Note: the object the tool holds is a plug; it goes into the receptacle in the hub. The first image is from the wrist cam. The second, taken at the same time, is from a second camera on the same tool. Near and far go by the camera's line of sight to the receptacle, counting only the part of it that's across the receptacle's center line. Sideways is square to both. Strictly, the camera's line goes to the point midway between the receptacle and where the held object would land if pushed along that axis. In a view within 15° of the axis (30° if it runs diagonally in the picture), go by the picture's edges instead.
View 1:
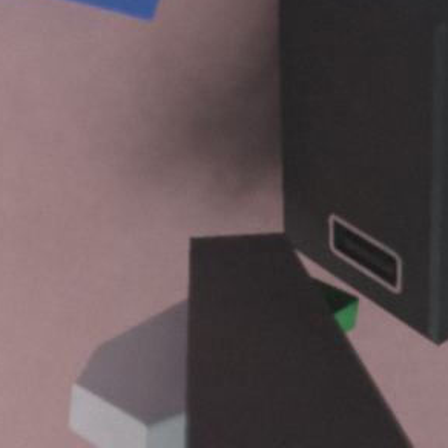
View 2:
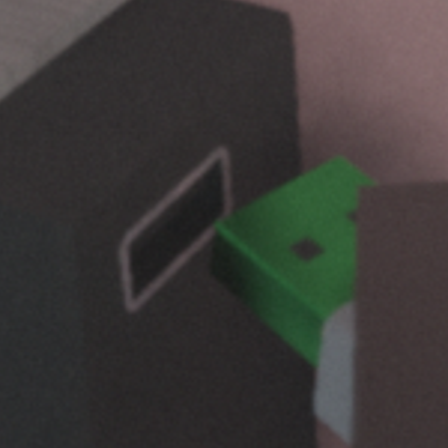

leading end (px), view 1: (319,294)
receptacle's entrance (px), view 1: (364,252)
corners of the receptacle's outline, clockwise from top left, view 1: (332,218), (397,258), (397,289), (333,247)
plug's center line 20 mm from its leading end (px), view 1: (234,347)
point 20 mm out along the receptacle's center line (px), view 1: (251,308)
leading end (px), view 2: (274,212)
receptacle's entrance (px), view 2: (177,227)
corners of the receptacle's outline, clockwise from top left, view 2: (126,243), (222,153), (226,211), (131,304)
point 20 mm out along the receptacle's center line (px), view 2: (429,307)
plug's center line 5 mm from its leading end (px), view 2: (324,253)
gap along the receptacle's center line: 8 mm
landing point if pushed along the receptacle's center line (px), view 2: (177,182)
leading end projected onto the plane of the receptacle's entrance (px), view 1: (362,273)
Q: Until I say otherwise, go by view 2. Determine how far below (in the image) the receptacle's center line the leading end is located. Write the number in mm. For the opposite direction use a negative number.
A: -3
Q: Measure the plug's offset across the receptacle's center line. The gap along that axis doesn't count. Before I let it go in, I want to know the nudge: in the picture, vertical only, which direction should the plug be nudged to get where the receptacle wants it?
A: Down
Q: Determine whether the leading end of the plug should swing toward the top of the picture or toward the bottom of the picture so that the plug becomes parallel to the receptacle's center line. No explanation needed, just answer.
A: down
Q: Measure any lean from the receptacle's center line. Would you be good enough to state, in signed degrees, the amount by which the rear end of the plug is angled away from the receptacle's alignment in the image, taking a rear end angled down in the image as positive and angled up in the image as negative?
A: +18.7°
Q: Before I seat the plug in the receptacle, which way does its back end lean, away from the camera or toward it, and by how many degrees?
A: Toward the camera, by 5.6 degrees.
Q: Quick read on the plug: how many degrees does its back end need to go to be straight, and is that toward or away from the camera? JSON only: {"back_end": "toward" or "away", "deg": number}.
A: {"back_end": "away", "deg": 5.6}
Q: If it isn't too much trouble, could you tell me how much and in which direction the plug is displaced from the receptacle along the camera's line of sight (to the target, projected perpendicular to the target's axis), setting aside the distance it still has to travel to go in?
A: 2 mm toward the camera
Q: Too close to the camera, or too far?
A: Too close.
